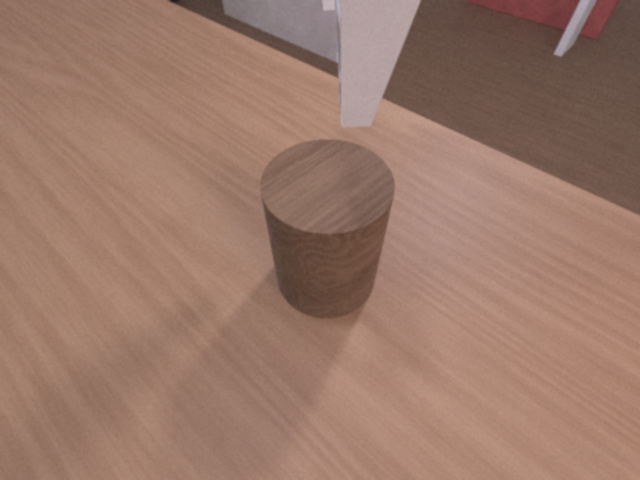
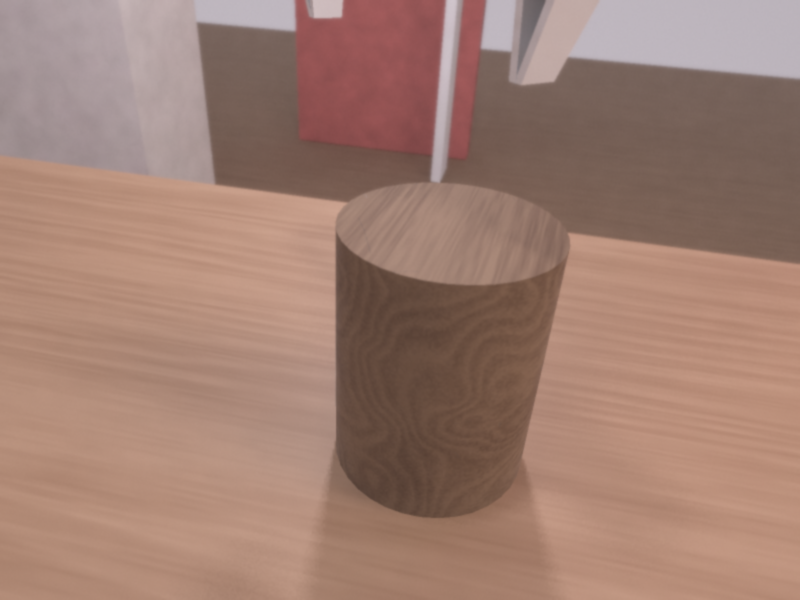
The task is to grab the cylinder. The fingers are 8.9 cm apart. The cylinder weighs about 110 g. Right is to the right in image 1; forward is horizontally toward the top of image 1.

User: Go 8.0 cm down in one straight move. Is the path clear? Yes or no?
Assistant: No
